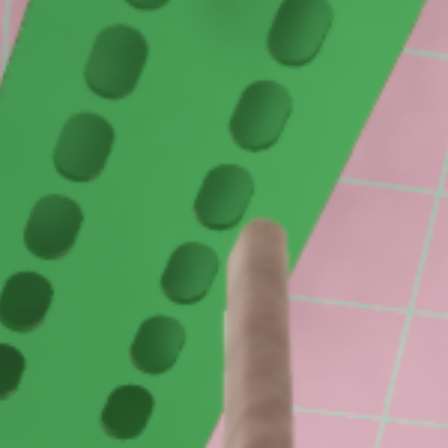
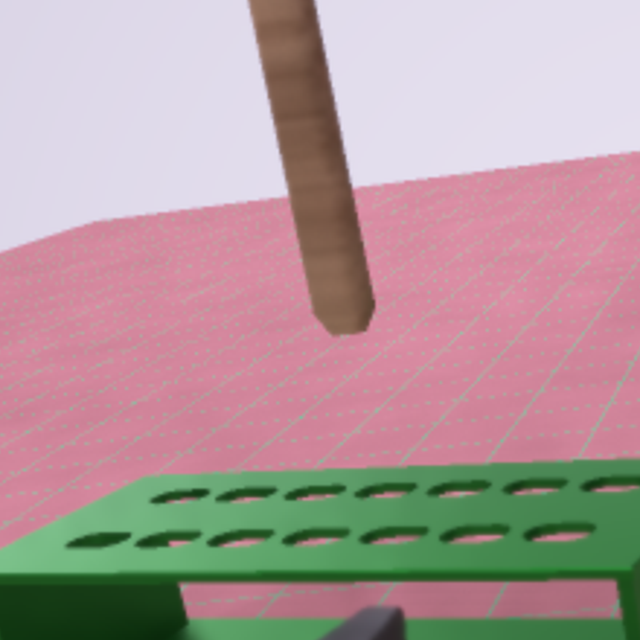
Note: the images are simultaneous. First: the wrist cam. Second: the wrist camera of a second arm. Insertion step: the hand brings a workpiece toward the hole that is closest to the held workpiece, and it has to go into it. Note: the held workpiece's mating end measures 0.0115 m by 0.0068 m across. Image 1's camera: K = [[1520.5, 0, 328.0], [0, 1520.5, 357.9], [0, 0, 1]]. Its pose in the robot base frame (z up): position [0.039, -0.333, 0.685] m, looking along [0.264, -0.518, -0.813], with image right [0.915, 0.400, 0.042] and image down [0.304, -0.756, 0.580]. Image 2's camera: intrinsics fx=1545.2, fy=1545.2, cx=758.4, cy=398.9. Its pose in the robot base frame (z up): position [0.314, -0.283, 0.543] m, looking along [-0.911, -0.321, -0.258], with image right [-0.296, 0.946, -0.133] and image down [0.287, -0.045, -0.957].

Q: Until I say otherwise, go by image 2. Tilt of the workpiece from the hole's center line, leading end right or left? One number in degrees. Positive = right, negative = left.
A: 0

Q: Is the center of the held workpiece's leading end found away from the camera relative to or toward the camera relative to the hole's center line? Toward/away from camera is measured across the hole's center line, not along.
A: Away

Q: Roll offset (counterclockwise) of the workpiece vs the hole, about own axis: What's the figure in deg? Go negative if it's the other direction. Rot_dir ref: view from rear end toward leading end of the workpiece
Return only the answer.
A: 0
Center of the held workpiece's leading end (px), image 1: x=256, y=238
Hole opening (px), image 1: x=260, y=116
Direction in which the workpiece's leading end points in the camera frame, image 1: [-0.04, -0.58, 0.82]
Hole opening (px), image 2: x=393, y=534
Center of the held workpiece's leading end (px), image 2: x=349, y=332
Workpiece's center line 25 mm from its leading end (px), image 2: x=320, y=192
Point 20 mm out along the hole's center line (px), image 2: x=372, y=430
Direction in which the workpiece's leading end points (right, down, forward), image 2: [0.13, 0.96, 0.26]
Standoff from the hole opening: 38 mm
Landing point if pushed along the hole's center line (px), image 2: x=391, y=534
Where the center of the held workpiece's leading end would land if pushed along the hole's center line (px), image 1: x=256, y=119
